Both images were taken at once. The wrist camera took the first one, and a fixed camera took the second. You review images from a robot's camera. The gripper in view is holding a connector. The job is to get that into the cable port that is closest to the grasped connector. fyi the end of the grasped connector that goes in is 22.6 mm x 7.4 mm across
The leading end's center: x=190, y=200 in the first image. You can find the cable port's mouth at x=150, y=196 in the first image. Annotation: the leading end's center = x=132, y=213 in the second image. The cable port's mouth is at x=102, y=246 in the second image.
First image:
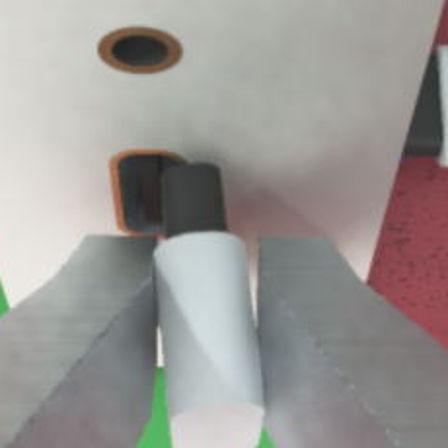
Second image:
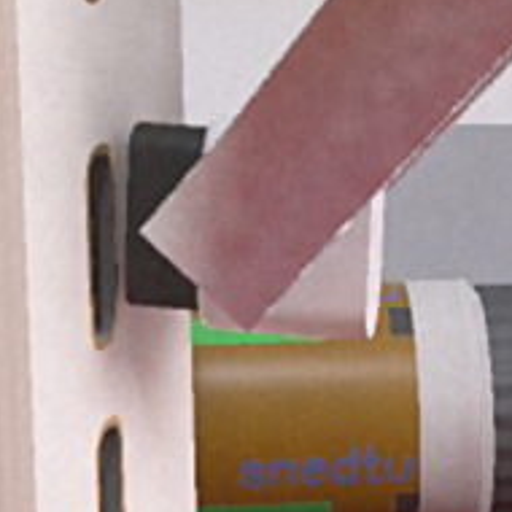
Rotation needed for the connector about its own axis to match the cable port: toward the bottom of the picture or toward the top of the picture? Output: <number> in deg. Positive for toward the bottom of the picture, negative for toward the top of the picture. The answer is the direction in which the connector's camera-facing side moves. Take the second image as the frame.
0
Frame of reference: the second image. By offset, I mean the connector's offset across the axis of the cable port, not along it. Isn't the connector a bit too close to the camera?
No
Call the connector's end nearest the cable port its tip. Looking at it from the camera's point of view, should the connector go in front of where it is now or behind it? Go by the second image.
front
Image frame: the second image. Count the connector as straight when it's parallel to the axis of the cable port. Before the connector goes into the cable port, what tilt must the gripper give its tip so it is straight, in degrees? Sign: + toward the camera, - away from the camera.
-7°
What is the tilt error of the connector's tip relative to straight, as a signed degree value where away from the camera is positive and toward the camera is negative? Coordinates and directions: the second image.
-7°
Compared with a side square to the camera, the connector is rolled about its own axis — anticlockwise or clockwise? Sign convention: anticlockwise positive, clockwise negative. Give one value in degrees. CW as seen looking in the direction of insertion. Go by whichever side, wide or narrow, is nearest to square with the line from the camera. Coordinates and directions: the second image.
15
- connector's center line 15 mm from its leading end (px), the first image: x=203, y=311
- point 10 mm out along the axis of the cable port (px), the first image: x=148, y=266
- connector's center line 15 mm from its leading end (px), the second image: x=254, y=223
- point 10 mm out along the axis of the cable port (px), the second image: x=180, y=251
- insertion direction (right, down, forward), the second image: [-0.95, -0.04, 0.31]
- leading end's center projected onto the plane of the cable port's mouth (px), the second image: x=116, y=212
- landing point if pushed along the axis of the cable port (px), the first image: x=191, y=186
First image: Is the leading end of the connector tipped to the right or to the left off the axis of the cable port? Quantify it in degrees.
left, 7°
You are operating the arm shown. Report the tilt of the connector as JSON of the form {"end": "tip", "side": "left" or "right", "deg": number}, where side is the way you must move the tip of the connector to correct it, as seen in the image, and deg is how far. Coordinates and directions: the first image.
{"end": "tip", "side": "right", "deg": 7}
